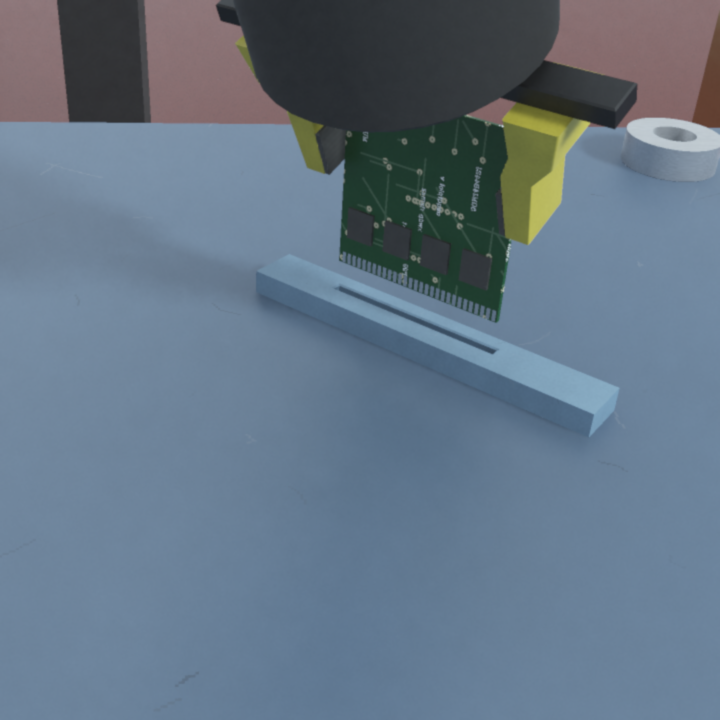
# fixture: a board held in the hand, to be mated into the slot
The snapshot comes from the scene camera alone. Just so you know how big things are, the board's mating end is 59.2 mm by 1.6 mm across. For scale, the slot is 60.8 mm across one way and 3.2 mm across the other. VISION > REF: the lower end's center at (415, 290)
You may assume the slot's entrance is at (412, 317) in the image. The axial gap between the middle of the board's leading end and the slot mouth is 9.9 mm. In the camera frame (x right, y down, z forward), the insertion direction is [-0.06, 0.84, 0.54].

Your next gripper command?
It's lined up and straight, so guide it straight in.
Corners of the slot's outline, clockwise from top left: (333, 287), (339, 284), (497, 349), (492, 353)
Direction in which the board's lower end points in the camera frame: [-0.06, 0.84, 0.54]
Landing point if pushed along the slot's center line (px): (412, 317)
